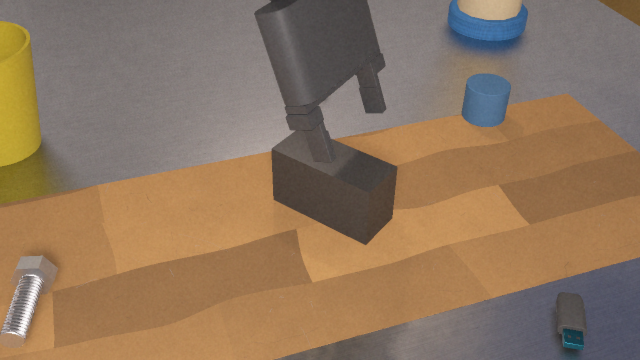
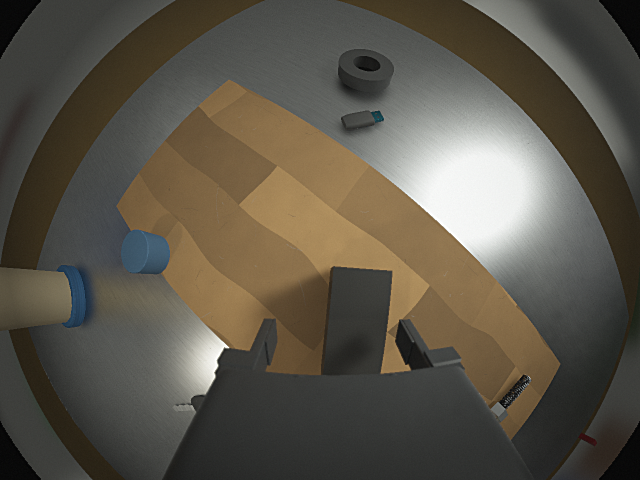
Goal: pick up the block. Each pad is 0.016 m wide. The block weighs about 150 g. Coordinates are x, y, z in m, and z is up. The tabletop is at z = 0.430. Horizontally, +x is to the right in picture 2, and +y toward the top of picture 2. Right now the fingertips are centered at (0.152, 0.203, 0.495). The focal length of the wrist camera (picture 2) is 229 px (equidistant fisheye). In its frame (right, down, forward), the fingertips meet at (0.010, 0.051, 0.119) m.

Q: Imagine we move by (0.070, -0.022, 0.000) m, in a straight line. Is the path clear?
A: Yes.

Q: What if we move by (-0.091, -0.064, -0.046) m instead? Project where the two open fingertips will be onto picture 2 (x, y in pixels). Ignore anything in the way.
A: (191, 375) and (263, 389)
